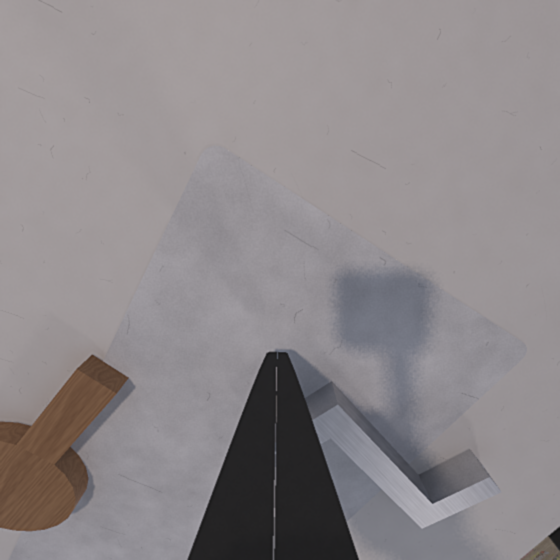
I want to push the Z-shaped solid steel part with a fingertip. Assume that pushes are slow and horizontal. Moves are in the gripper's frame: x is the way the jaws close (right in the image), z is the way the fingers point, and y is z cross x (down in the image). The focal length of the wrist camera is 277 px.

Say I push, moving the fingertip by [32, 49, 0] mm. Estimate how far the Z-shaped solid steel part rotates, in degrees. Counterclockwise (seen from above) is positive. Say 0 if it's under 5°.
0

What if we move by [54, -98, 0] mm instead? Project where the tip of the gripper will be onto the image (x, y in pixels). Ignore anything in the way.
[401, 168]

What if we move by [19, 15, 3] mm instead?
[308, 373]

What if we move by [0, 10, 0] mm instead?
[276, 368]

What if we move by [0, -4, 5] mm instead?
[277, 343]

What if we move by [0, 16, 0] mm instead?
[276, 377]

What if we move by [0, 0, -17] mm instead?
[276, 374]
